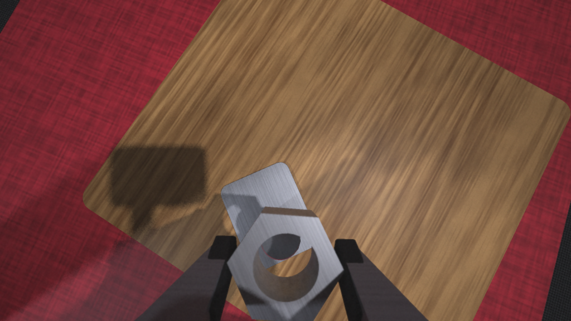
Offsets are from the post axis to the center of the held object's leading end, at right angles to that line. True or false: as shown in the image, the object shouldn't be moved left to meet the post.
False

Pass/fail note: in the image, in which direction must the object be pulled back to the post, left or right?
Left

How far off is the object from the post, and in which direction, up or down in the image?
1.5 mm up

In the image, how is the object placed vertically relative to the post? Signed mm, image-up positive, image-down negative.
+1.5 mm

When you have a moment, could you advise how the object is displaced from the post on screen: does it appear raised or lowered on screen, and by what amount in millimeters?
Raised, 1.5 mm
